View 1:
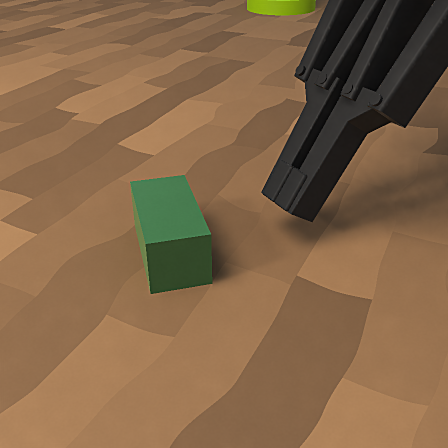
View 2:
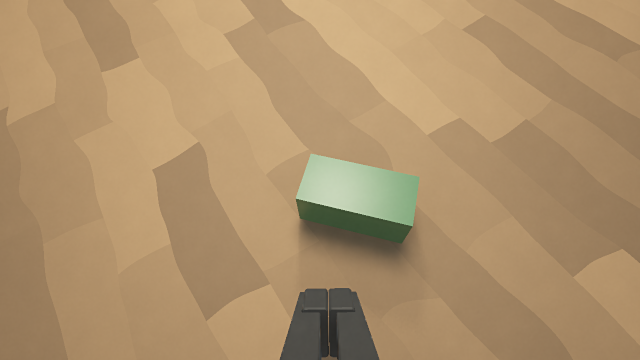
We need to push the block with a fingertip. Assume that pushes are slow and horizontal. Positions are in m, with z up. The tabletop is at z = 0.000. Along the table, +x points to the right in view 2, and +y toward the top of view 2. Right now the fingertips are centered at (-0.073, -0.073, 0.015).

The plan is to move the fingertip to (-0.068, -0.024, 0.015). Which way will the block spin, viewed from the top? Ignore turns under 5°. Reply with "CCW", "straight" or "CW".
CW

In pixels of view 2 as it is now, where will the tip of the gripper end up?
(337, 196)

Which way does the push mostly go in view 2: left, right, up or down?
up

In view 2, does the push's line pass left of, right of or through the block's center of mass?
Left of it
